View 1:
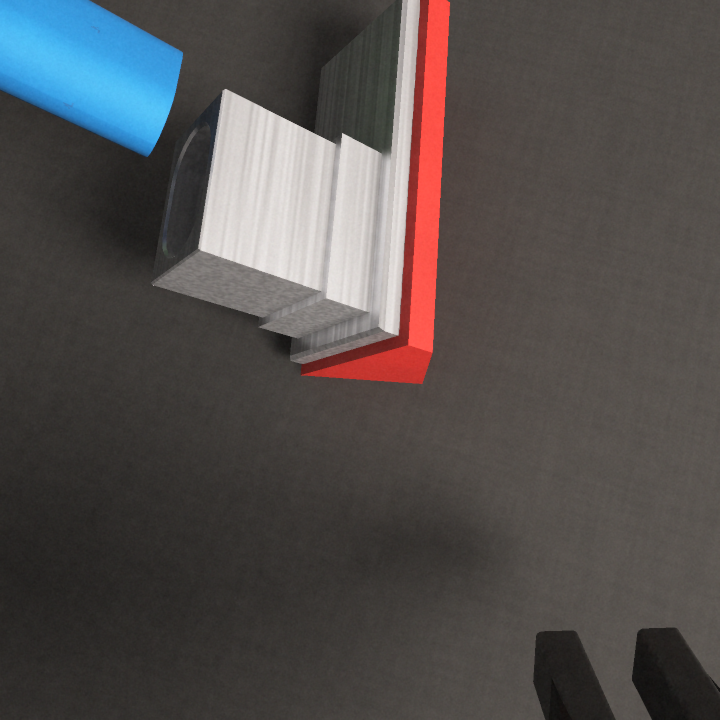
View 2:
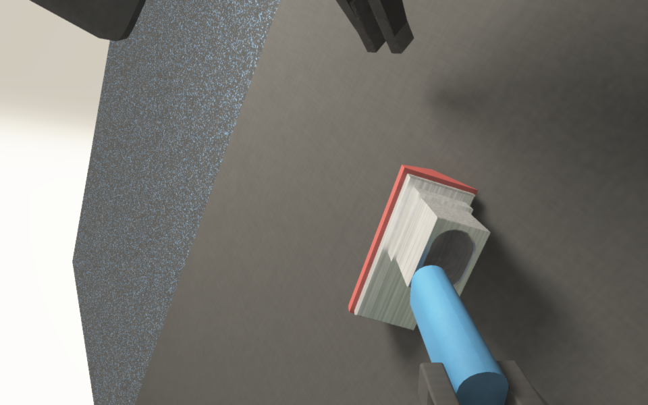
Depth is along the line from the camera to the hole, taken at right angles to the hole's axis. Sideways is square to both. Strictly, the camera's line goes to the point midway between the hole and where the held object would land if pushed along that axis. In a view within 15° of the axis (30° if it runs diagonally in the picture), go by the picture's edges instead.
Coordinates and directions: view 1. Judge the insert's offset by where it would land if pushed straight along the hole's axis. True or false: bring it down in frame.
True

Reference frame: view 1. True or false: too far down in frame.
False

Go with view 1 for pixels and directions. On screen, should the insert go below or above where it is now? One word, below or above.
below

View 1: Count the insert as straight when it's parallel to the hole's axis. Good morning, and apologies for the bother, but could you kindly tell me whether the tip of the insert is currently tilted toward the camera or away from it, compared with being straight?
Toward

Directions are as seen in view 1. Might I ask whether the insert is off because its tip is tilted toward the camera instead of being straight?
Yes

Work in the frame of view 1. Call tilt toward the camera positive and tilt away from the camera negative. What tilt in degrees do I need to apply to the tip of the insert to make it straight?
-6°

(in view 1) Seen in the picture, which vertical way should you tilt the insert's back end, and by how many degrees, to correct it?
Down, 3°

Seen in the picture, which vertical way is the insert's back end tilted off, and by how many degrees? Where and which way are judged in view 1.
Up, 3°
